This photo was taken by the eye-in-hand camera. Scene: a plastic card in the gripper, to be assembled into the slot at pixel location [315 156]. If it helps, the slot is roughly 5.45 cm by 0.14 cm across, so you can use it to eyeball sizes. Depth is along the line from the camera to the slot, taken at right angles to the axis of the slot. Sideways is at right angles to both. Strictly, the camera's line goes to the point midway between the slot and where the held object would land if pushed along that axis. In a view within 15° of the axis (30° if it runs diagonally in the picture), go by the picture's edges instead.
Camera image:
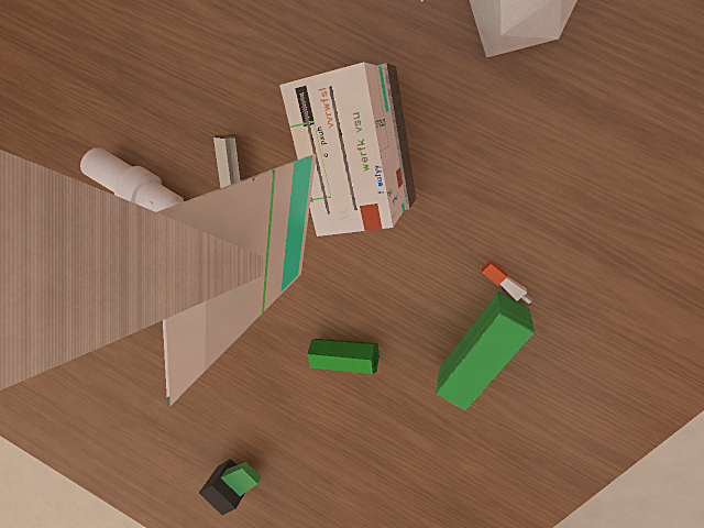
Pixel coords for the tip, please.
(307, 218)
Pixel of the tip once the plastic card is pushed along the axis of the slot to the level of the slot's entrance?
(327, 203)
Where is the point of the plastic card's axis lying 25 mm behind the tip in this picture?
(280, 237)
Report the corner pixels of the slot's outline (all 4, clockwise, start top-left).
(300, 96), (302, 95), (329, 211), (327, 212)
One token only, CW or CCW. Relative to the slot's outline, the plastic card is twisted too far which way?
CW
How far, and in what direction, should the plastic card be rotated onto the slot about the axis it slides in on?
22 degrees counterclockwise
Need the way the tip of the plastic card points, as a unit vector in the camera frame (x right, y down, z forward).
[0.29, -0.38, 0.88]
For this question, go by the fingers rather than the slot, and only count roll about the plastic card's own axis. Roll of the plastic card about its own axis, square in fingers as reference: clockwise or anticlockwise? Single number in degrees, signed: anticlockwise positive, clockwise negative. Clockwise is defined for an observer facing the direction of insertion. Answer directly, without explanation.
-17
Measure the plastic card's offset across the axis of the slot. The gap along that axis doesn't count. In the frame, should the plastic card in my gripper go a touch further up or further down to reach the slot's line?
up
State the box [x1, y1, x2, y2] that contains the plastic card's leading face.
[299, 157, 315, 271]
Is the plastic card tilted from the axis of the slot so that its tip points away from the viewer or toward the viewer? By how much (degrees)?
0°
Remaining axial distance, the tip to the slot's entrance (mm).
24.2 mm
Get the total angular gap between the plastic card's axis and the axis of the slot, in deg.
0
